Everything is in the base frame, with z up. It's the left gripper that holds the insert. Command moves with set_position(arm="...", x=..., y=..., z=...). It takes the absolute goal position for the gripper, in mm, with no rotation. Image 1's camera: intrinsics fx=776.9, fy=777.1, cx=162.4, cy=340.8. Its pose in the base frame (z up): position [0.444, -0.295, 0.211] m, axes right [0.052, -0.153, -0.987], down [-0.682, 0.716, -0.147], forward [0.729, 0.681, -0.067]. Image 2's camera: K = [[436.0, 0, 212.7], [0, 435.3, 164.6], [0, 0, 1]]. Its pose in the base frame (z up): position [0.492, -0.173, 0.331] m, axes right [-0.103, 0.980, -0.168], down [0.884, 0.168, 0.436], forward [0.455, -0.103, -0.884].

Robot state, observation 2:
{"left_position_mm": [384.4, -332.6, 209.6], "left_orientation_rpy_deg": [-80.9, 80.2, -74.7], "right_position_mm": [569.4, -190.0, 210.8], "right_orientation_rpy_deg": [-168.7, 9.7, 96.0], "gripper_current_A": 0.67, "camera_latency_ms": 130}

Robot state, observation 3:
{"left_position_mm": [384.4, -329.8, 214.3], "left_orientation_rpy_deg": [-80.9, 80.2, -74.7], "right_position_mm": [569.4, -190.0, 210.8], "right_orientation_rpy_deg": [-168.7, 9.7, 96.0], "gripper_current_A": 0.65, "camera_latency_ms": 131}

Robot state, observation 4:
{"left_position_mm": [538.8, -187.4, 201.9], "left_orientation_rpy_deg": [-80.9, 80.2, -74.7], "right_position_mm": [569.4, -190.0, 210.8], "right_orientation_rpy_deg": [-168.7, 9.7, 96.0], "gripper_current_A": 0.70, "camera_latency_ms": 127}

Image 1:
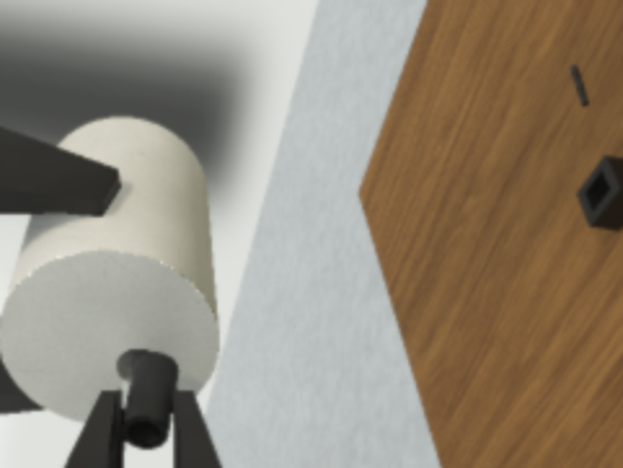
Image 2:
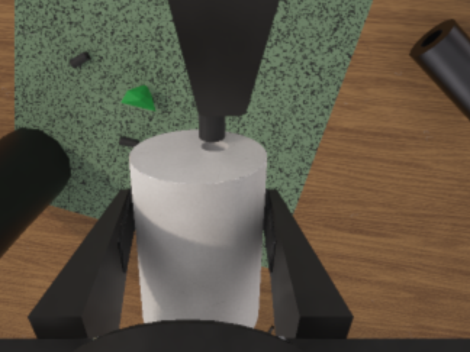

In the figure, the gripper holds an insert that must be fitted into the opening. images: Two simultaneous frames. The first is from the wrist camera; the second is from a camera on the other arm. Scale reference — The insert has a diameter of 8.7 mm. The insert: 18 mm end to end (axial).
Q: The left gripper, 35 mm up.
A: set_position(arm="left", x=538.8, y=-187.4, z=236.9)
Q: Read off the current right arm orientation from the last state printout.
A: [-168.7, 9.7, 96.0]
